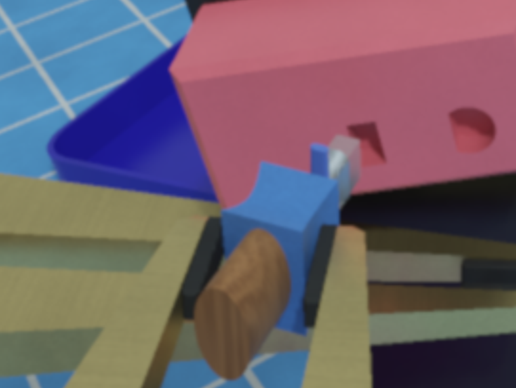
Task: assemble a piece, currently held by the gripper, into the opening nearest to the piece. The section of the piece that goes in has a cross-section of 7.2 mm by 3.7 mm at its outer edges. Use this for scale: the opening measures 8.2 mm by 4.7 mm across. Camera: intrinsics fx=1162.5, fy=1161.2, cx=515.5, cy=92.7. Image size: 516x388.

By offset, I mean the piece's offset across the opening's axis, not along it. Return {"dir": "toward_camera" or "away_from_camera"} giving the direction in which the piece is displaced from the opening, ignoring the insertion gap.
{"dir": "toward_camera"}

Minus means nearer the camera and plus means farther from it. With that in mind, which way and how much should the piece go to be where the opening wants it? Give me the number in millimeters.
+4.2 mm

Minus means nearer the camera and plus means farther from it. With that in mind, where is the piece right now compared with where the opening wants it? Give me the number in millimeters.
-4.2 mm

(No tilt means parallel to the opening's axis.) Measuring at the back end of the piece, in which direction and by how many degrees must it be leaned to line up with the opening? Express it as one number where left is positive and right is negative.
-16°

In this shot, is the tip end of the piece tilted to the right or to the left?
It's tilted to the right.

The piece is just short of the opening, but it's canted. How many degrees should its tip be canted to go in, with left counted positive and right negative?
+16°

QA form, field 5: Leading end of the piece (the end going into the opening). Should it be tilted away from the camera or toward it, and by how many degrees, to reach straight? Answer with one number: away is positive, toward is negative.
6°

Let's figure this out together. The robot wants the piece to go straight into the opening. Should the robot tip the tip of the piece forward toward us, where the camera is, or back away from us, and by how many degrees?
Back away from us, 6 degrees.

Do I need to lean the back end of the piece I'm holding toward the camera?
Yes.

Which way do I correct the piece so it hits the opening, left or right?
right

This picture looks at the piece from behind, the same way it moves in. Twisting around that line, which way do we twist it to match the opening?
Counterclockwise.

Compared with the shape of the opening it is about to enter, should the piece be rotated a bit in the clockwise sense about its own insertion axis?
No
